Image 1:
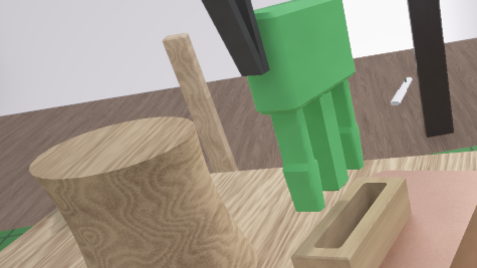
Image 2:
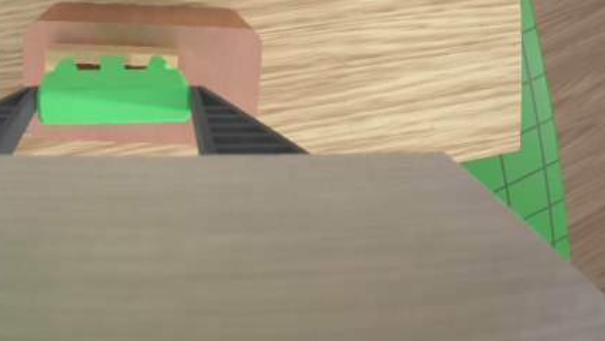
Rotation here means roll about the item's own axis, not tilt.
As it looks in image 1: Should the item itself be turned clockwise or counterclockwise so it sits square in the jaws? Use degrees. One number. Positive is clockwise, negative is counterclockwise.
0

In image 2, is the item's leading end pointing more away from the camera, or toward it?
Away

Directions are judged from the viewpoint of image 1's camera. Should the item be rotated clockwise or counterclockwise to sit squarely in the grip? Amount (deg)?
0°

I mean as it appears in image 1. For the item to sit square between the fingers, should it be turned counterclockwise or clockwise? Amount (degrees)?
0°
